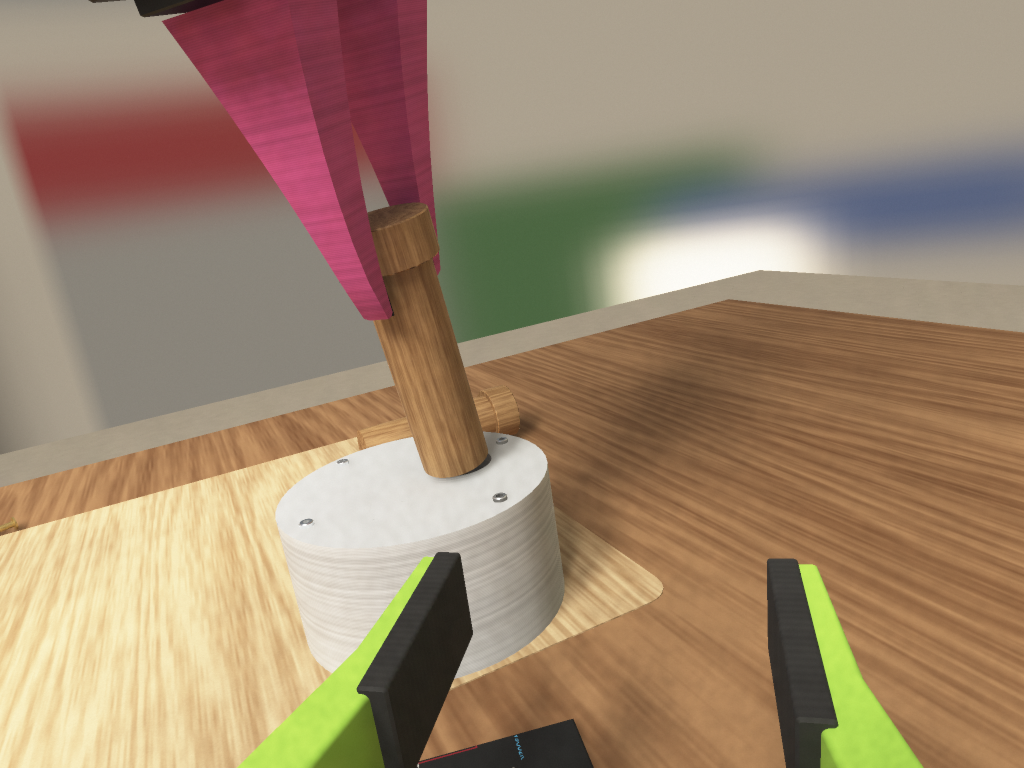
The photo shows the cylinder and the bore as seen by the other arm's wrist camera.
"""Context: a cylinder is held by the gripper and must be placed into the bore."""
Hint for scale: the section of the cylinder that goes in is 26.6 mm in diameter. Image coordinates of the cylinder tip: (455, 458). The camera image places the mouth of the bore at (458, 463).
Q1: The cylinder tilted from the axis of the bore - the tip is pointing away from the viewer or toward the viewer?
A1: Away

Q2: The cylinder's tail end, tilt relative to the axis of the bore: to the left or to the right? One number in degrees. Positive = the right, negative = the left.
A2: -6

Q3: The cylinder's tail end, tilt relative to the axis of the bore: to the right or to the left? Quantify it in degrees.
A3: 6° left

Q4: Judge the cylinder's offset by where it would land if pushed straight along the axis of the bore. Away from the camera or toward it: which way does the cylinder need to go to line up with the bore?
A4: away

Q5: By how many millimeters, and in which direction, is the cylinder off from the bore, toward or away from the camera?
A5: 5.7 mm toward the camera

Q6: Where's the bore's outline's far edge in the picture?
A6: (456, 451)

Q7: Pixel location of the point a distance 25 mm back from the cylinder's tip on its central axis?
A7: (438, 404)

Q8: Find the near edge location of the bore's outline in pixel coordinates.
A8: (461, 475)

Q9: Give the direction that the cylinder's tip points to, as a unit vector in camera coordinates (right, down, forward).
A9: [0.23, 0.87, 0.44]

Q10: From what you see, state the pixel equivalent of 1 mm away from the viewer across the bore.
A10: 0.9

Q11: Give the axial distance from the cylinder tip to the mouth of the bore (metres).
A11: 0.0045

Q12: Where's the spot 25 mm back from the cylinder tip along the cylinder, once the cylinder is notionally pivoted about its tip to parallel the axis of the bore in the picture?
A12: (445, 398)

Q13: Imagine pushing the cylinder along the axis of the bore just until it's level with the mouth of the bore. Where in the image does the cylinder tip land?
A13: (457, 468)
